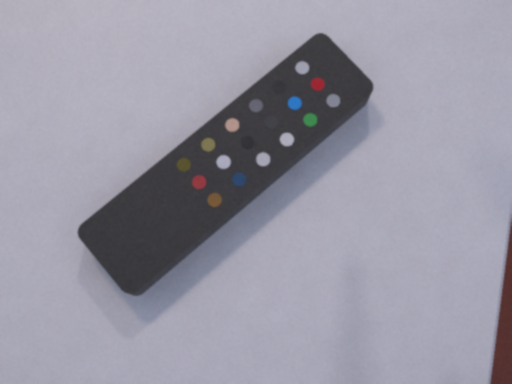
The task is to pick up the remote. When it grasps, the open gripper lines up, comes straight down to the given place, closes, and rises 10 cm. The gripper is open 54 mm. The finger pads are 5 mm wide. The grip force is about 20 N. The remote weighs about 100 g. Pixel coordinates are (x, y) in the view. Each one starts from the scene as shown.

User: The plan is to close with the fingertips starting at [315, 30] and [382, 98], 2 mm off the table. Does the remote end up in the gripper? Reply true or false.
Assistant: false

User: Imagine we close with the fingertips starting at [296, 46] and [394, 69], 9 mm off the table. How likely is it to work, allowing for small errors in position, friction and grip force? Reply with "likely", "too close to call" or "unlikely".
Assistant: unlikely

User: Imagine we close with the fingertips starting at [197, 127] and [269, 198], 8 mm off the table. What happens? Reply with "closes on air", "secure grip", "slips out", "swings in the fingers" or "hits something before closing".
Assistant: secure grip
